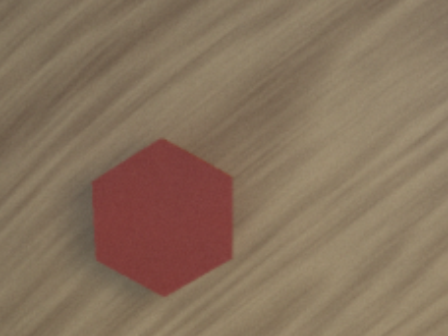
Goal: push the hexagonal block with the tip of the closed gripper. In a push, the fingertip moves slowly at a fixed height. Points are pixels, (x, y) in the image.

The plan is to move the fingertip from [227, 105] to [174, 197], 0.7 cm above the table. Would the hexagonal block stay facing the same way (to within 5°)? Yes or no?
Yes
